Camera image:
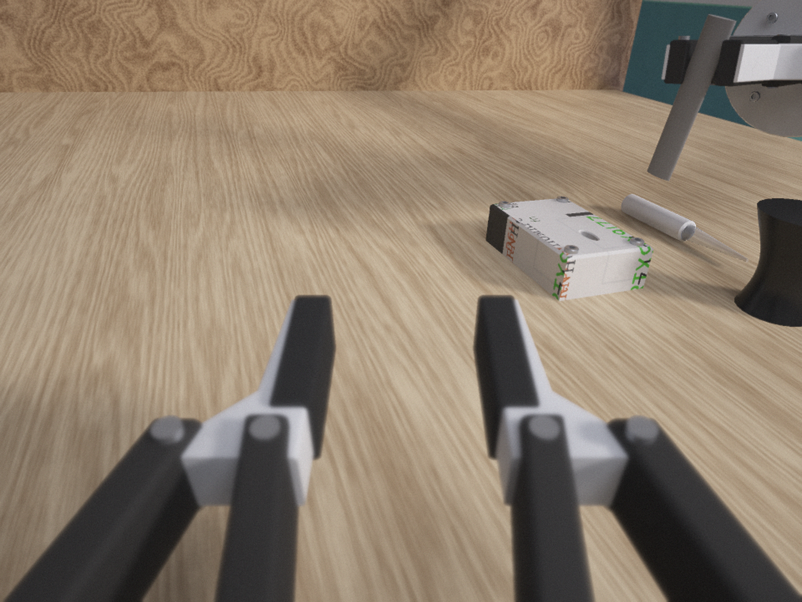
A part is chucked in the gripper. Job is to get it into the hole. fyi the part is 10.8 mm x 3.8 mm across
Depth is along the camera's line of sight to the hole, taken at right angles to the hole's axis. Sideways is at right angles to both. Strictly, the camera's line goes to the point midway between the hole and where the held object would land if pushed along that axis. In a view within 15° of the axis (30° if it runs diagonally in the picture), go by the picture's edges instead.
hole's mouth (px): [589, 235]
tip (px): [658, 175]
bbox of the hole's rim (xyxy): [579, 230, 598, 240]
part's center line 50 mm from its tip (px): [708, 52]
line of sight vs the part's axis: 71°
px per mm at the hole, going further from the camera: 0.8
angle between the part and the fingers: 92°
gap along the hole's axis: 32.7 mm
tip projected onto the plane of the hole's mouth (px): [639, 246]
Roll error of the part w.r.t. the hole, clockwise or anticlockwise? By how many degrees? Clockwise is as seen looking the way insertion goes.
anticlockwise, 18°
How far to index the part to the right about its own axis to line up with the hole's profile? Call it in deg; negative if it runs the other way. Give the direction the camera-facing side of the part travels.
-18
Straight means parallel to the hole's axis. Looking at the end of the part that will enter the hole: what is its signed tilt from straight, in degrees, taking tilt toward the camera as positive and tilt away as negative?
-5°
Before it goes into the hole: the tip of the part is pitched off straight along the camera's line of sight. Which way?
Away from the lens
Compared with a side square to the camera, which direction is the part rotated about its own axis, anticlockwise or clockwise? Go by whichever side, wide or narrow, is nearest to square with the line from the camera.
clockwise
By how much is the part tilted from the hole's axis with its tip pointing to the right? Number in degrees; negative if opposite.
-7
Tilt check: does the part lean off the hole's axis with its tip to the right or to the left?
left
